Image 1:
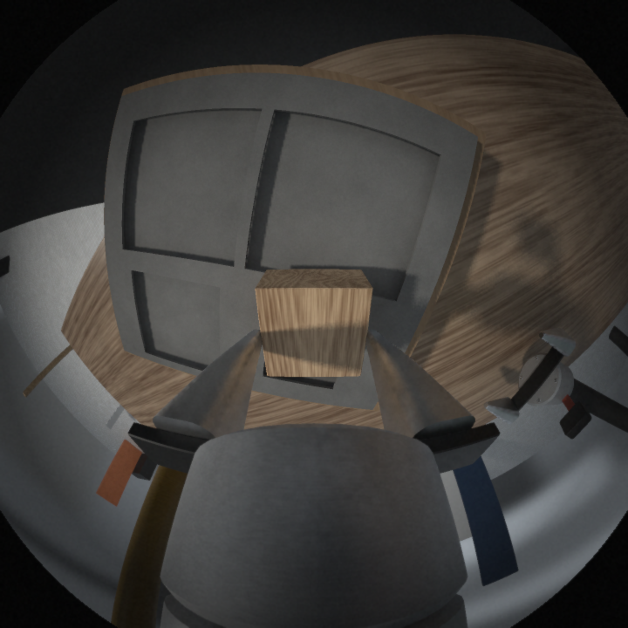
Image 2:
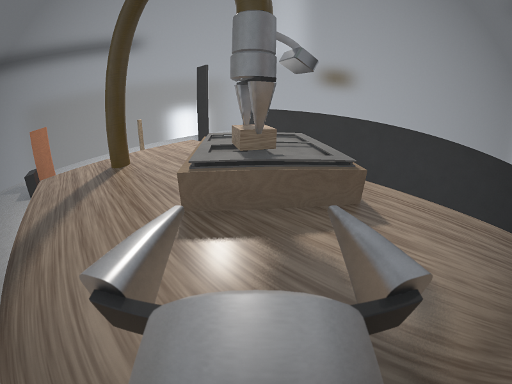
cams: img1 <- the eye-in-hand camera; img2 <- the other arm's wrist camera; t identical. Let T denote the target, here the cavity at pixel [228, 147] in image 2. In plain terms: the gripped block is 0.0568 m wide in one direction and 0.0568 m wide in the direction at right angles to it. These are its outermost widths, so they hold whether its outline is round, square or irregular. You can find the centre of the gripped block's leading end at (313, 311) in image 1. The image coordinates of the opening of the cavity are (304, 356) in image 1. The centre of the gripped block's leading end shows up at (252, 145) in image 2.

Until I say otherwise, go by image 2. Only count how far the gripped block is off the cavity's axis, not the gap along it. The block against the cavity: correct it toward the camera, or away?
toward the camera

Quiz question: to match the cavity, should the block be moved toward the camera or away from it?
Toward it

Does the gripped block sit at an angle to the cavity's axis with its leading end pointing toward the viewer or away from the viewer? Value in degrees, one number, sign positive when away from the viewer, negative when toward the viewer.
2

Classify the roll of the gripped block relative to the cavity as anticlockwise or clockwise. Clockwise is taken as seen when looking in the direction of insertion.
Anticlockwise

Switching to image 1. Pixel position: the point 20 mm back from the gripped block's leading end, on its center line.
(313, 327)

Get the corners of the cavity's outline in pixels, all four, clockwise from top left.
(270, 313), (355, 331), (333, 389), (262, 376)

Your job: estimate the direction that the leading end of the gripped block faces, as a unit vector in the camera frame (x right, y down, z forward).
[0.00, -0.47, 0.88]

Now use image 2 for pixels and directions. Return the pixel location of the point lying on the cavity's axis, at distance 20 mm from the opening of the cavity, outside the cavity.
(228, 135)

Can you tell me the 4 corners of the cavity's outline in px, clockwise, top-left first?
(211, 144), (245, 143), (248, 151), (207, 152)

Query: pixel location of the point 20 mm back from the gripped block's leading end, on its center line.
(252, 133)

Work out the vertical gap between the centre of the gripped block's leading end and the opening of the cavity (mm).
2.4

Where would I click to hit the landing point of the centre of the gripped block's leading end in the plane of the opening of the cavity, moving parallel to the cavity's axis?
(252, 147)

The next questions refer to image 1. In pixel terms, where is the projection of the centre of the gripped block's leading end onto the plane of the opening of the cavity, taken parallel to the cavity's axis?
(314, 309)

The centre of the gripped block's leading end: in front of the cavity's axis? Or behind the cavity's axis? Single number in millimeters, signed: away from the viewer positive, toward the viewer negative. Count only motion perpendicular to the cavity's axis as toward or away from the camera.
-39.3
